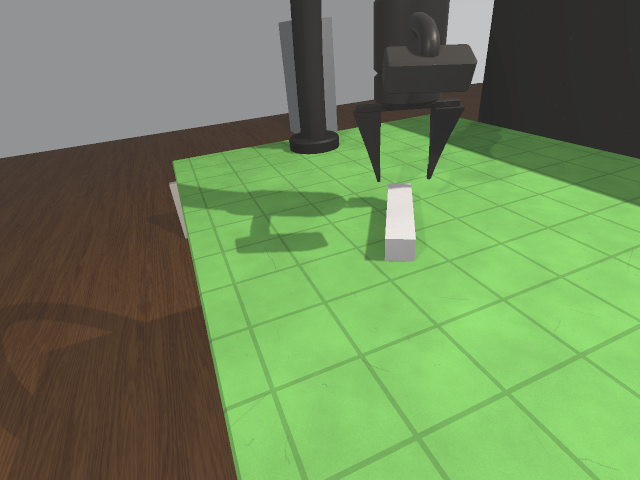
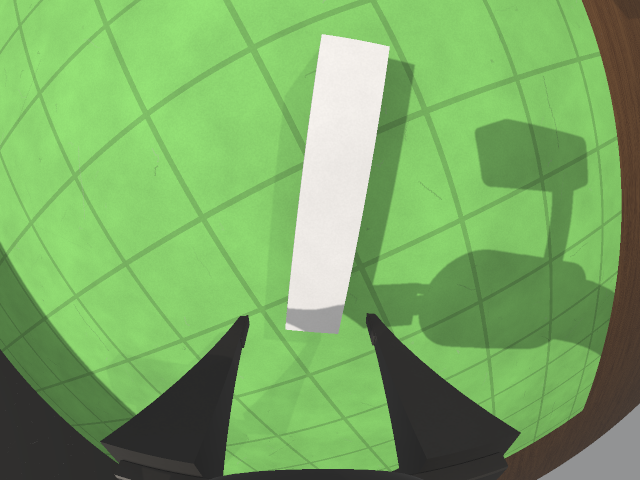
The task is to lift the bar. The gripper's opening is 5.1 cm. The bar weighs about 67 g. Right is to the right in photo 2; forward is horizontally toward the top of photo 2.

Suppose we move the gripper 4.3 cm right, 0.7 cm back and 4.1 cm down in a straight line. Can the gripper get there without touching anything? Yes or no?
No
